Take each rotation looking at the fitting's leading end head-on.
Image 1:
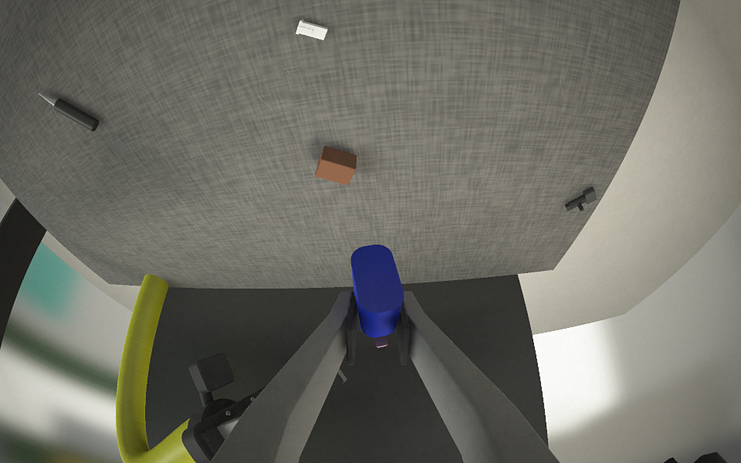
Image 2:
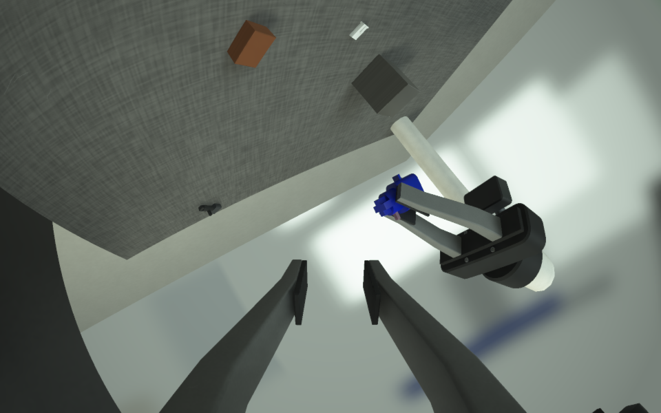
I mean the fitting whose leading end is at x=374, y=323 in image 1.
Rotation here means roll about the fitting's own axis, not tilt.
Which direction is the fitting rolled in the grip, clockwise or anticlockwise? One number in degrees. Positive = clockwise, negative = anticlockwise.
12
